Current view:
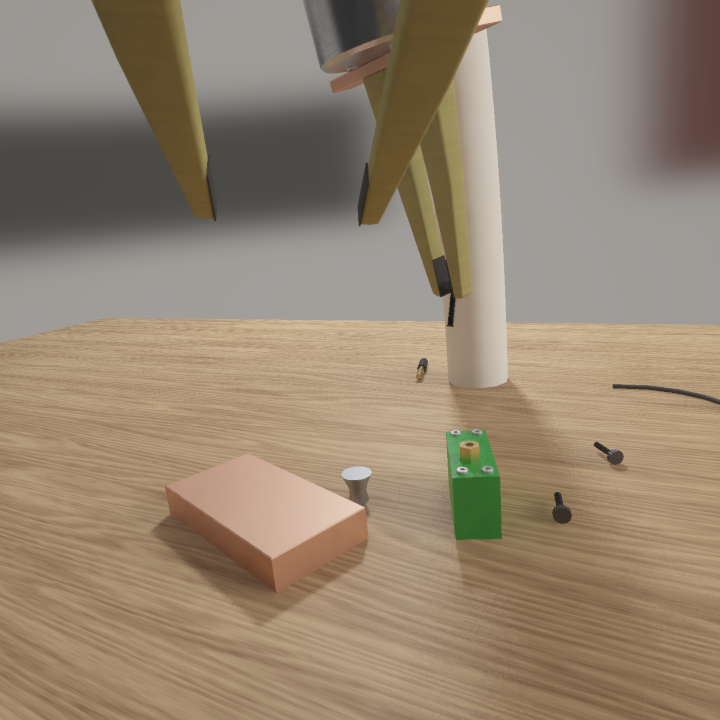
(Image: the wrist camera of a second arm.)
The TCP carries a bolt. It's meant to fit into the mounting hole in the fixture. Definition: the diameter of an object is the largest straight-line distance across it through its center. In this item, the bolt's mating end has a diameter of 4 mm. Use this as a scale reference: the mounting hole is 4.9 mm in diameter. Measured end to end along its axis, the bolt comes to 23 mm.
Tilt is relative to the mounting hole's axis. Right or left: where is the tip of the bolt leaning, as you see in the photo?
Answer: left
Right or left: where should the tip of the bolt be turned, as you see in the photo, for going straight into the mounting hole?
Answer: right
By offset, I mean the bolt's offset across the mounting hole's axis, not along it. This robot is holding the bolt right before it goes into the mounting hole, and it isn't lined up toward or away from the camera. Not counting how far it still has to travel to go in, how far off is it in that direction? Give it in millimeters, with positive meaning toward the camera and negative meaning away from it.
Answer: -7.4 mm
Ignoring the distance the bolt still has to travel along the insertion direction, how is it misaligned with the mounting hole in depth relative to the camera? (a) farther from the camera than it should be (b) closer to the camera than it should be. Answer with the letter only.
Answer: a
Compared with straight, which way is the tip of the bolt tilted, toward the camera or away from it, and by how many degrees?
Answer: Toward the camera, 10°
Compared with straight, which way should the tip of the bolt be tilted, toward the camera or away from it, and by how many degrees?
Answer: Away from the camera, 10°
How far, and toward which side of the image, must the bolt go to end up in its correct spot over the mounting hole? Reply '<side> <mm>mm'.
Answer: right 7.1mm
